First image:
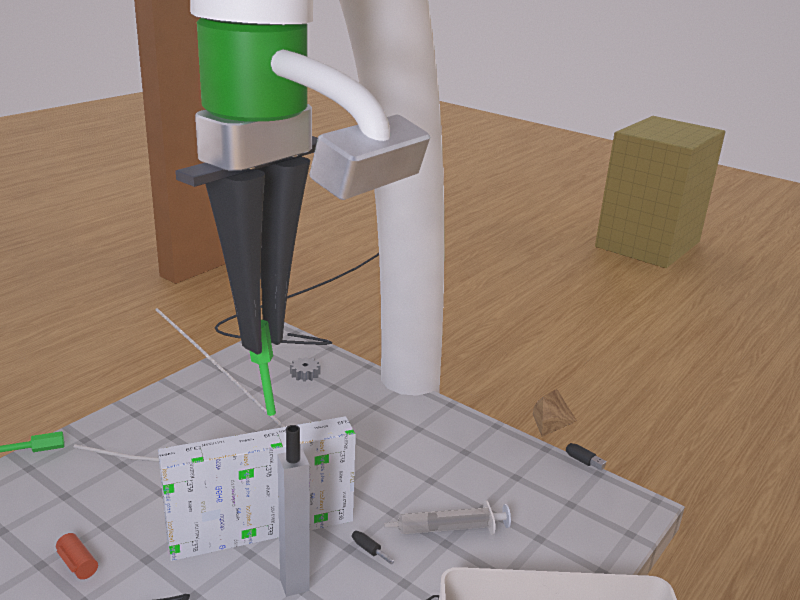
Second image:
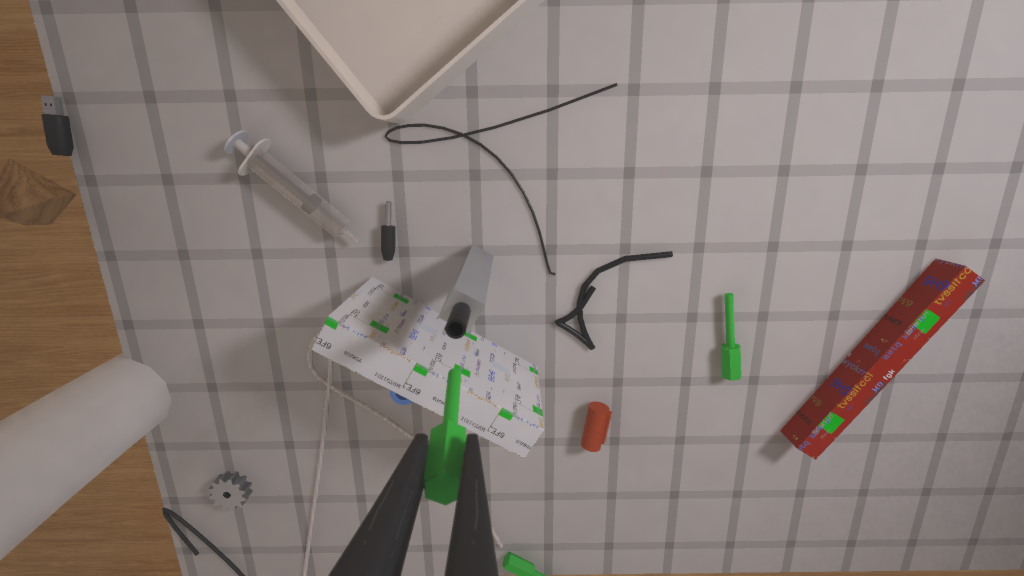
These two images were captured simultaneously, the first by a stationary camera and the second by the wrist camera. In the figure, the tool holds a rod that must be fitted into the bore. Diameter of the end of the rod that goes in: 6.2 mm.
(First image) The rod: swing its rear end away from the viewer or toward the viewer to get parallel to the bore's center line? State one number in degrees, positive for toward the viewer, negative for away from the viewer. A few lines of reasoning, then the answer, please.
If it were straight, the rod would be seen about 55° from end-on
It's seen about 57° from end-on
Its rear end leans 57 - 55 = 2° away from the viewer, so its tip points toward the viewer
Final answer: +2
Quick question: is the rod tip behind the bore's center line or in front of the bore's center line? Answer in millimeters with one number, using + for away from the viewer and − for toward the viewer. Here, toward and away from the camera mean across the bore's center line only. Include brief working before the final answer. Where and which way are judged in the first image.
The first image: tip at (271, 413), bore at (292, 429)
The second image: tip at (454, 373), bore at (455, 329)
Let g be the gap along the axis, d the offset away from the first image's camera, and s the offset to the right in the first image
s ≈ -14.2 mm
In the first image it looks 11.2 mm out along the axis: 0.81 g + 0.59 d + 0.01 s = 11.2
In the second image it looks 20.1 mm out along the axis: 0.38 g + 0.84 d - 0.39 s = 20.1
Solving: g = 2.1 mm, d = 16.4 mm
Final answer: +16.4
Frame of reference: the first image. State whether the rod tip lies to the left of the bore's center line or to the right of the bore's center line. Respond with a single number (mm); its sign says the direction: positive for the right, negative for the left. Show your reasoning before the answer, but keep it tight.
Tip at (271, 413), bore at (292, 429)
Gap along the axis ≈ 2.0 mm
Pushed straight in, it lands at (271, 415)
Its miss has a component of 21.1 px to the left
Scale that way ≈ 1.48 px/mm
Offset = 21.1 / 1.48 = 14.3 mm
Final answer: -14.3
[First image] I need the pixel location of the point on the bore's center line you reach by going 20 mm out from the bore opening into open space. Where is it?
(292, 404)
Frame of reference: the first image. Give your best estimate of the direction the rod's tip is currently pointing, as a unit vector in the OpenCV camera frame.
[0.07, 0.90, 0.44]
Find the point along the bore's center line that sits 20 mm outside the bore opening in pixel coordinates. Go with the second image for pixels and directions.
(450, 346)
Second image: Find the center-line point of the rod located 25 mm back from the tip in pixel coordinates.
(451, 406)
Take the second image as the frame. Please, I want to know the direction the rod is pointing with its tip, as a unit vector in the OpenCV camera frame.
[-0.06, -0.38, 0.92]
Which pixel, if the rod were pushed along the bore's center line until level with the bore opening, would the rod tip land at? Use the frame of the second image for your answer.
(455, 372)
